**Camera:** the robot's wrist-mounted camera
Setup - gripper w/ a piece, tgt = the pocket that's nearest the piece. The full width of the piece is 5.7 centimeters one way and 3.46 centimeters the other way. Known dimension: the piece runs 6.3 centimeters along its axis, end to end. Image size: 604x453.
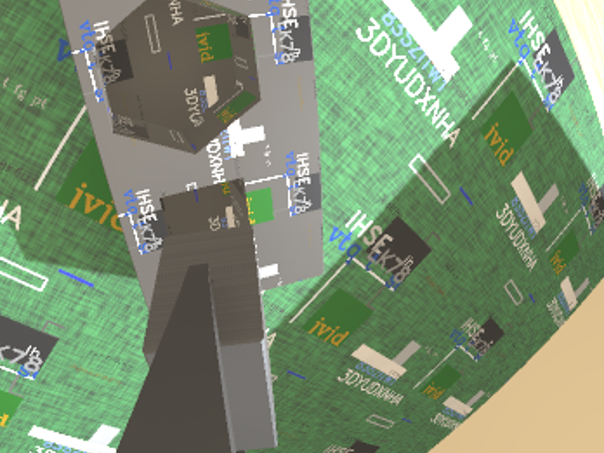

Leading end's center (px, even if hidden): (219, 287)
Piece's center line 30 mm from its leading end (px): (219, 336)
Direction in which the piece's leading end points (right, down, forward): [0.00, -0.63, 0.77]
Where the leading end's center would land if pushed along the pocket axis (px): (205, 252)
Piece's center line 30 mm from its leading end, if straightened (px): (238, 333)
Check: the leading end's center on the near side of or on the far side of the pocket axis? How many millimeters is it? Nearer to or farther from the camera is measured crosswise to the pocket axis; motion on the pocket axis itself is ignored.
Far side, 2.7 mm
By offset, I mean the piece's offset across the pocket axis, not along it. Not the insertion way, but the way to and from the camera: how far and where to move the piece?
2.7 mm closer to the camera
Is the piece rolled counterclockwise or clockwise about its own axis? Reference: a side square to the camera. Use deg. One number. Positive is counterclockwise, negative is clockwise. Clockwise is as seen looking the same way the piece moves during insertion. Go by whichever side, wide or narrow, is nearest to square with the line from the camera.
10
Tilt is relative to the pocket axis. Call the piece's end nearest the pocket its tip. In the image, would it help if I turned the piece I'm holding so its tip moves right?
No
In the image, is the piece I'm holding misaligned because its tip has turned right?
Yes
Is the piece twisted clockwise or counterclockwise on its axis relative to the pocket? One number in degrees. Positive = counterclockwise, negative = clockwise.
1
